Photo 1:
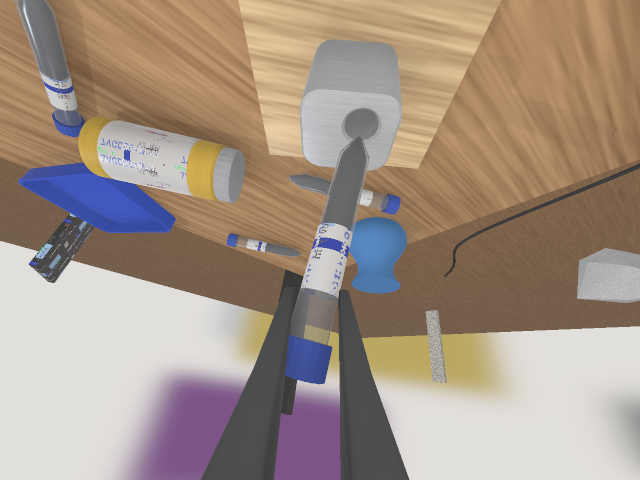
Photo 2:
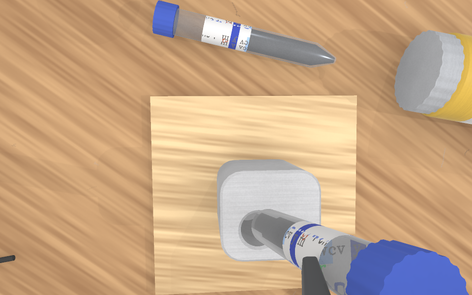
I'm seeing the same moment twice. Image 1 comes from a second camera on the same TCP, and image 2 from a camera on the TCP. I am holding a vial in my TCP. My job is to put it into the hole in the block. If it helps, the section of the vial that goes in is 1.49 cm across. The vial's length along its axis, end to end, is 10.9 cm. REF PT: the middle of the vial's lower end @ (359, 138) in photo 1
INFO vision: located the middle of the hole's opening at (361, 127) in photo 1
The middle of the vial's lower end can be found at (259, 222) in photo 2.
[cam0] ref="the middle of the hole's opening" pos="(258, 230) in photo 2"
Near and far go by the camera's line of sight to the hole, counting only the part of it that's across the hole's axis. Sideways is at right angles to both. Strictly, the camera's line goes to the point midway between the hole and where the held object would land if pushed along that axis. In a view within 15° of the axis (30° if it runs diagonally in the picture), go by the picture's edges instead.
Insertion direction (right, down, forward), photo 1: [0.13, -0.86, 0.49]
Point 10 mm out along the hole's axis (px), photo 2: (261, 236)
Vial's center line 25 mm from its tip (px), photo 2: (276, 230)
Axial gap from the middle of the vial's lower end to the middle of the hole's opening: 2 mm
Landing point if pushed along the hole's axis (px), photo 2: (258, 220)
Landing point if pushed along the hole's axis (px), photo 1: (359, 135)
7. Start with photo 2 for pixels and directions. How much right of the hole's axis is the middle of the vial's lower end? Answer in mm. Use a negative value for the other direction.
+2
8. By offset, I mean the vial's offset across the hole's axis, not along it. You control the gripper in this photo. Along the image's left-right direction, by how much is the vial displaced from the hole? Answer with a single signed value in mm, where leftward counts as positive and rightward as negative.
-2 mm
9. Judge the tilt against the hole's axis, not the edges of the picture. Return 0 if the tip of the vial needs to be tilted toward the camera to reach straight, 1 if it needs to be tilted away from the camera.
0
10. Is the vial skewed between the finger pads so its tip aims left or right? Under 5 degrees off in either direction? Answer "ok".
Left
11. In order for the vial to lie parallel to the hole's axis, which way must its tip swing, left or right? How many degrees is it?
10 degrees right
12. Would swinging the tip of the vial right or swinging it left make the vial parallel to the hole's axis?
Right
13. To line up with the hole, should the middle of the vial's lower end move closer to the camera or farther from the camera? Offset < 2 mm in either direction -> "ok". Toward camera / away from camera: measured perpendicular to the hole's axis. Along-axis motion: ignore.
Farther
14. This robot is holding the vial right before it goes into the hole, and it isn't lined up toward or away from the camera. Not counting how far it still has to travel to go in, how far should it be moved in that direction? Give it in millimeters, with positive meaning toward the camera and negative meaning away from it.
-4 mm
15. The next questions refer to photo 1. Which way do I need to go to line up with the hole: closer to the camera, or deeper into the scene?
Closer to the camera.
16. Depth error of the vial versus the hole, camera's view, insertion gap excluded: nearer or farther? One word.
farther
